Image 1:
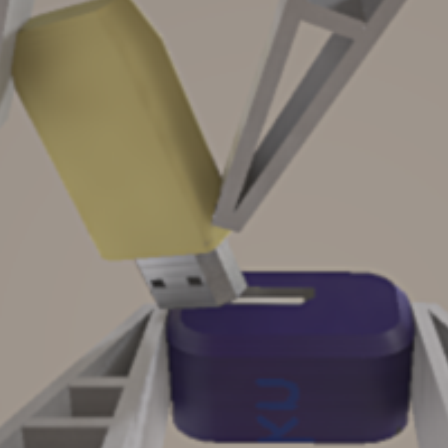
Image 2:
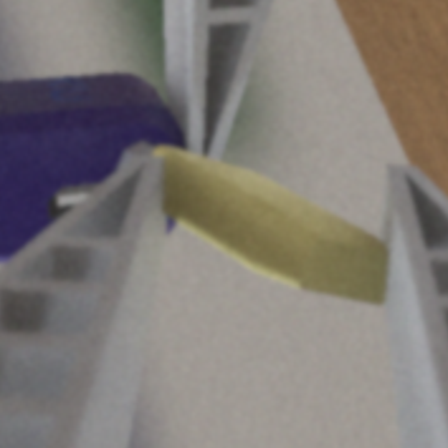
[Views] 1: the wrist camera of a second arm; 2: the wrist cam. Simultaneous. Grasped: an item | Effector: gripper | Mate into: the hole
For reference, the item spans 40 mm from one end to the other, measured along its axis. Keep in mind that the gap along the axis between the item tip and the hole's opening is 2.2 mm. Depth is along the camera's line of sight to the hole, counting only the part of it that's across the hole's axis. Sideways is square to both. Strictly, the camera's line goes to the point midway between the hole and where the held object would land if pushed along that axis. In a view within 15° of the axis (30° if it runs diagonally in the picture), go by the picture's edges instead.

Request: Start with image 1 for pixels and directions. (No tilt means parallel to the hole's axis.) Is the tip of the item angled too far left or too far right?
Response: Too far right
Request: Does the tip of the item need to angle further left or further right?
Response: Further left
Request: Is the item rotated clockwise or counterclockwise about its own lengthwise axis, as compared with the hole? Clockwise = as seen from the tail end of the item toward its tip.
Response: clockwise
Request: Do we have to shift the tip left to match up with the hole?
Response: no
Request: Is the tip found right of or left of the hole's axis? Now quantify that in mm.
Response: left, 9 mm
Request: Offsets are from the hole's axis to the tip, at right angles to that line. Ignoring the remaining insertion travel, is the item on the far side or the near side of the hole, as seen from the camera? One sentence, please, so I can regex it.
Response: It is on the near side.
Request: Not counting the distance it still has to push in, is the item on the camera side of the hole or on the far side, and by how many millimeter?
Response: On the camera side, 5 mm.
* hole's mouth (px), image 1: (263, 295)
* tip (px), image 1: (197, 299)
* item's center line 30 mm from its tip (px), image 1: (99, 91)
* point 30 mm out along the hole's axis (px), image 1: (260, 81)
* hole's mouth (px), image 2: (99, 199)
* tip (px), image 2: (162, 163)
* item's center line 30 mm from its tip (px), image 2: (299, 242)
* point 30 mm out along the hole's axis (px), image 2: (145, 302)
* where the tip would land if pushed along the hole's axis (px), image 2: (158, 157)
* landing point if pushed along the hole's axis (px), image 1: (198, 314)
